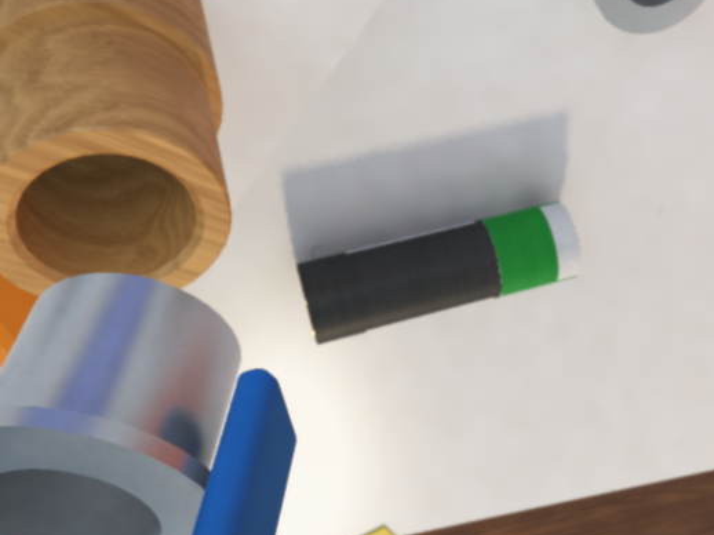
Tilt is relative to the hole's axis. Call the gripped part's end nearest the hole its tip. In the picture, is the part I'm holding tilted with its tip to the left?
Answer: No
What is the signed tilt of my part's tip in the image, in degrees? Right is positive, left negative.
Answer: 20°
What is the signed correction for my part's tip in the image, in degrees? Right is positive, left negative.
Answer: -20°
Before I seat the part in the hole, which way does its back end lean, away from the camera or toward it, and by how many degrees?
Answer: Away from the camera, by 5 degrees.
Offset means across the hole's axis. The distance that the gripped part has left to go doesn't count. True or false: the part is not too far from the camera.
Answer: True
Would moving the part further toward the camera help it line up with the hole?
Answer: No
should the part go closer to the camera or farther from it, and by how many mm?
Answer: farther from the camera, 8.8 mm
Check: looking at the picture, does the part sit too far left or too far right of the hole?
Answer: Too far right
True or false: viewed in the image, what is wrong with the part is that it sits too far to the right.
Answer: True
